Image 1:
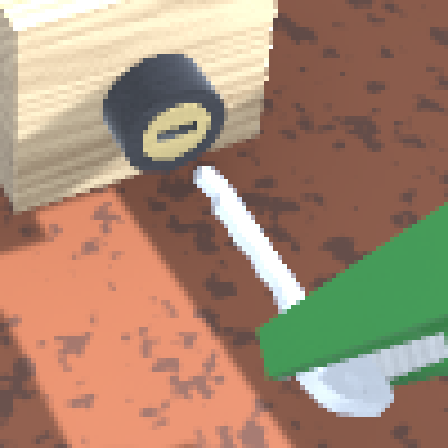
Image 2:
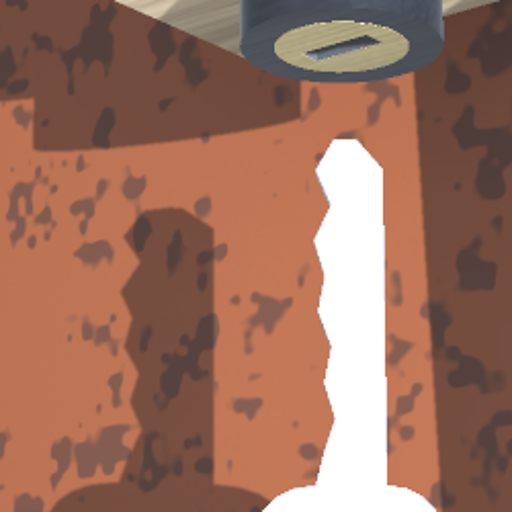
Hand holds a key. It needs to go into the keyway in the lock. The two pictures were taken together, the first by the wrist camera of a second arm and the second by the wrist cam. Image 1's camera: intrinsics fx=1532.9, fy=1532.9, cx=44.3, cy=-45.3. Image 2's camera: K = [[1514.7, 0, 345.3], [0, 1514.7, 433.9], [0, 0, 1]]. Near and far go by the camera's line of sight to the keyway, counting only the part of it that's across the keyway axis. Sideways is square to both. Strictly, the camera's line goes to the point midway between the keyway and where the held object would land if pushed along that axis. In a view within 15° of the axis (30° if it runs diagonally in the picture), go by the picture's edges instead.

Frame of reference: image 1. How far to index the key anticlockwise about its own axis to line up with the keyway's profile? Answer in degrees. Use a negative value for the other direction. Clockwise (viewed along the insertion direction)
36.3
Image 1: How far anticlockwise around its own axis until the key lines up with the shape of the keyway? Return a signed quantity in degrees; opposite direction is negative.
36.3
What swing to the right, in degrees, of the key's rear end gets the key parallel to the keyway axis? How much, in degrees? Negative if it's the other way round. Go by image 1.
0.0
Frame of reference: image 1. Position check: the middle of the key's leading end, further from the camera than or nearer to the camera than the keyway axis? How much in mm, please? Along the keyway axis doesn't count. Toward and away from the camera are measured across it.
Further, 0.3 mm
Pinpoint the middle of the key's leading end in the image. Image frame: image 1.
[201, 169]
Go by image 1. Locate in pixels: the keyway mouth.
[176, 132]
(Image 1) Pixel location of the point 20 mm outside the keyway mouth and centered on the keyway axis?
[230, 211]
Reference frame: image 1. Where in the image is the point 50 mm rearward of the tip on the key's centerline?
[356, 399]
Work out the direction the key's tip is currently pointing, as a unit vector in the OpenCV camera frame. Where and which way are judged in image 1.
[-0.39, -0.59, 0.71]
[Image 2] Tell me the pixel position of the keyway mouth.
[341, 47]
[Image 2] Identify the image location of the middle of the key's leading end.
[344, 142]
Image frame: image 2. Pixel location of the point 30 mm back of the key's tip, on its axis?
[348, 448]
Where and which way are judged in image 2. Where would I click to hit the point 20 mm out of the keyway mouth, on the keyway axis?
[343, 247]
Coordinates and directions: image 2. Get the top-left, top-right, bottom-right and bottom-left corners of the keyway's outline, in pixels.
[301, 53], [366, 34], [382, 42], [317, 60]
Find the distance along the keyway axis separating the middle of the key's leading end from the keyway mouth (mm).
9.5 mm
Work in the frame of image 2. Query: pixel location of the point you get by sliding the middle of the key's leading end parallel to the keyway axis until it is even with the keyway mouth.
[343, 48]
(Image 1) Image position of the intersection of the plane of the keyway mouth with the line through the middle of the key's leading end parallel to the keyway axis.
[176, 132]
